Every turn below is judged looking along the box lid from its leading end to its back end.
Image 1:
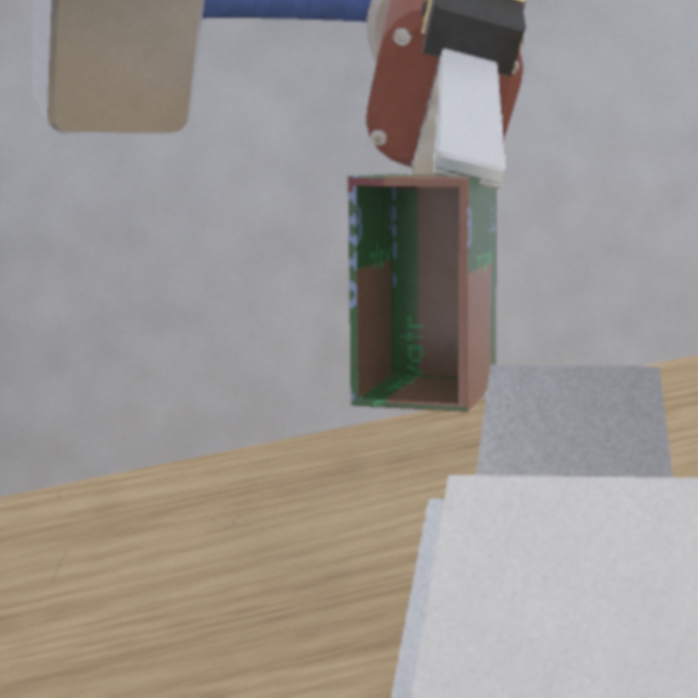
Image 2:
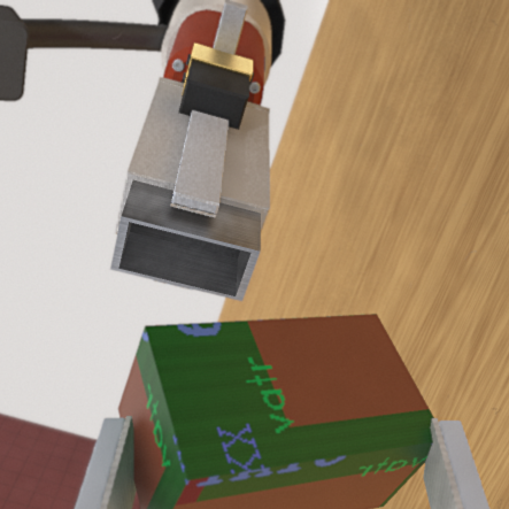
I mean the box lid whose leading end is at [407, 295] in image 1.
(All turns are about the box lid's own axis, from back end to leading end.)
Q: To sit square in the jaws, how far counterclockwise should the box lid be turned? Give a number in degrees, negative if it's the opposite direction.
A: -21
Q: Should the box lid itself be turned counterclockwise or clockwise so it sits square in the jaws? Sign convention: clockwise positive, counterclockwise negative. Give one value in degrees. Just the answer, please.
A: +21
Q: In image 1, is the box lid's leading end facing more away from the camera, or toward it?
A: Toward
